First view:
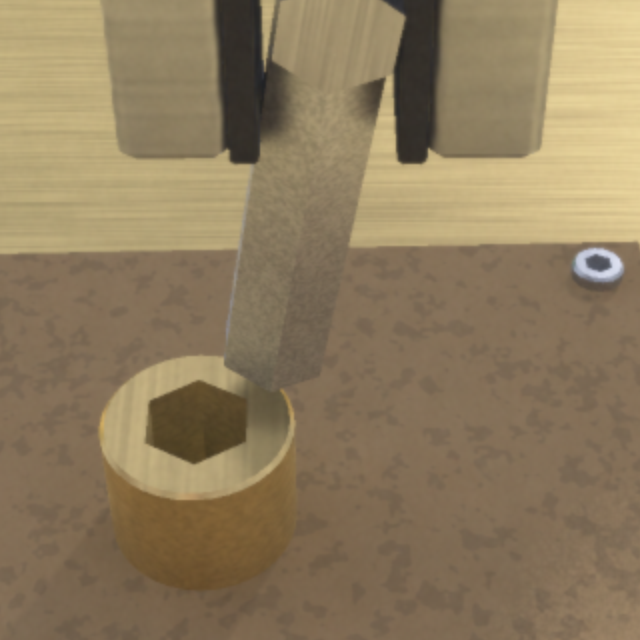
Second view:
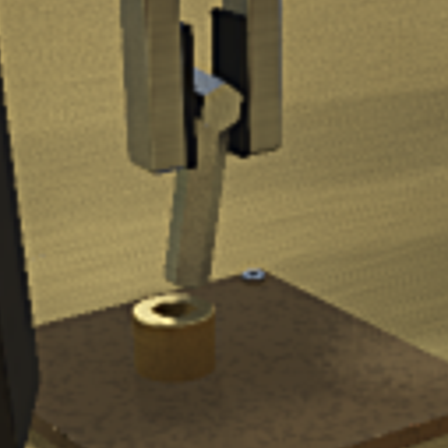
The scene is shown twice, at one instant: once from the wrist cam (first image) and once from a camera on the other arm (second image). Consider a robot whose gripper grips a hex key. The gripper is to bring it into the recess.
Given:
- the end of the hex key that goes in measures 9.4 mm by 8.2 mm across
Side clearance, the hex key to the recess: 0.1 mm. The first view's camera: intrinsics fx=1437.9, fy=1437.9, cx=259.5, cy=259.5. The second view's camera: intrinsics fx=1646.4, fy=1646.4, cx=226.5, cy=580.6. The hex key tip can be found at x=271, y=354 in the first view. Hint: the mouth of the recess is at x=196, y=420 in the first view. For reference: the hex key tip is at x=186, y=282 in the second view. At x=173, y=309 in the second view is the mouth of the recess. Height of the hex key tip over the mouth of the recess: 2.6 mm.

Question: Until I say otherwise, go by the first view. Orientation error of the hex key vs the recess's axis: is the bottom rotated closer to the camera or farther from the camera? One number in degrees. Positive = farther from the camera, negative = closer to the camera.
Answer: 4
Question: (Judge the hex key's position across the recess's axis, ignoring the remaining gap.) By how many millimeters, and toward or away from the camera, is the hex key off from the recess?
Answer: 5 mm away from the camera.
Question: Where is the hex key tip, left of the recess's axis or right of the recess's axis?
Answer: right
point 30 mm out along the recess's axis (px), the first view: x=170, y=130
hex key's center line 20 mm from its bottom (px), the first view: x=304, y=179
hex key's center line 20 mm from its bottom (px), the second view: x=198, y=185
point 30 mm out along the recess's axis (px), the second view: x=166, y=160
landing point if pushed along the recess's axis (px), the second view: x=186, y=294
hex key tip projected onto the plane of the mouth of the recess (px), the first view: x=272, y=376
